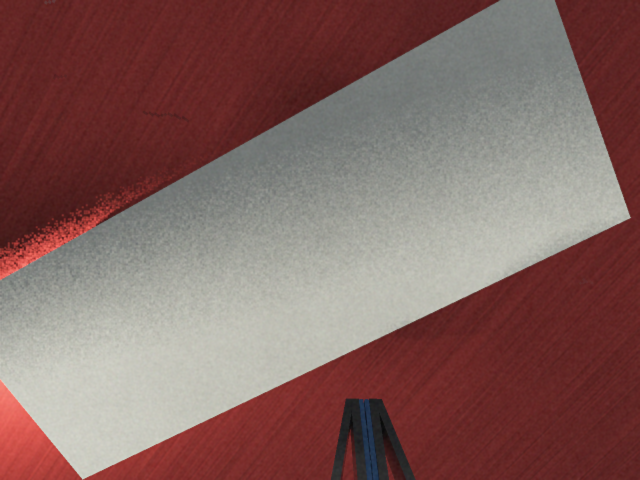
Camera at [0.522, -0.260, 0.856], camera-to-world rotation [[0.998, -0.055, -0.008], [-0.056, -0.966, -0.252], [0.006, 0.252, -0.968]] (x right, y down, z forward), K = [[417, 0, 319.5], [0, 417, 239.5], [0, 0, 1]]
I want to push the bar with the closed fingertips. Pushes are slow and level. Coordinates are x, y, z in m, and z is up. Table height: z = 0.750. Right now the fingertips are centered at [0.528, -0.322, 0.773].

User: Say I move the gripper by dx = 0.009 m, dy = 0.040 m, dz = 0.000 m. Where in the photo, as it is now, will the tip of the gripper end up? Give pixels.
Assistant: [399, 237]

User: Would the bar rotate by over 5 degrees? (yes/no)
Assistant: yes

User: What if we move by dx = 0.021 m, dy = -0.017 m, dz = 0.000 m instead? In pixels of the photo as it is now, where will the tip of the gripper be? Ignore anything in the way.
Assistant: [451, 465]

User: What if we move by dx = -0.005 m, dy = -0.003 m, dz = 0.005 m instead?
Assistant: [342, 435]
